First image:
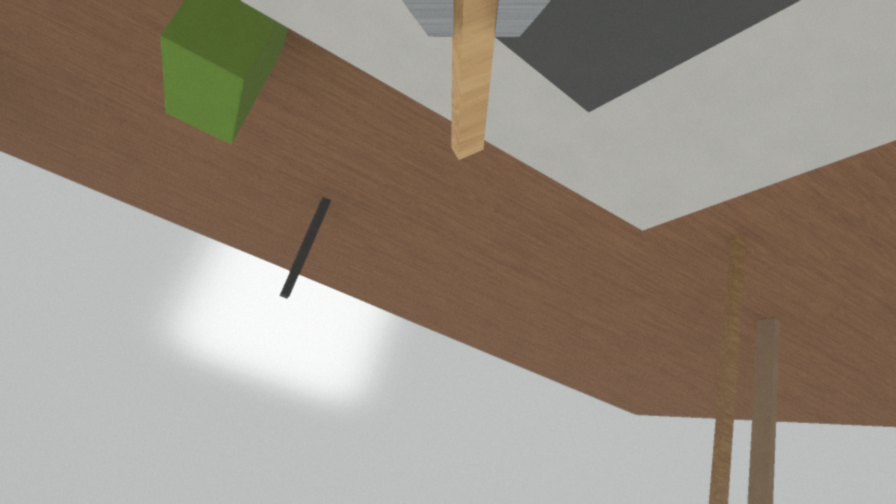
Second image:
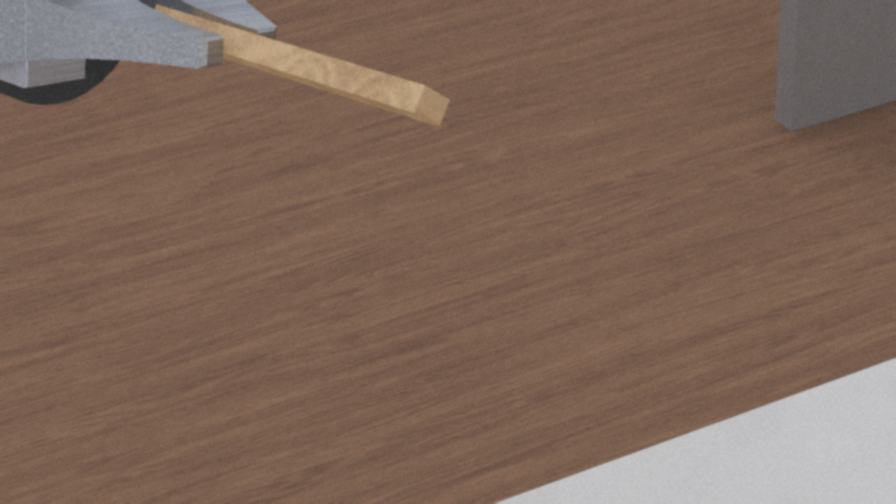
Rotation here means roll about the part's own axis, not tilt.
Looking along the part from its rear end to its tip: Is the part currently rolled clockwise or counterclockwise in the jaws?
counterclockwise
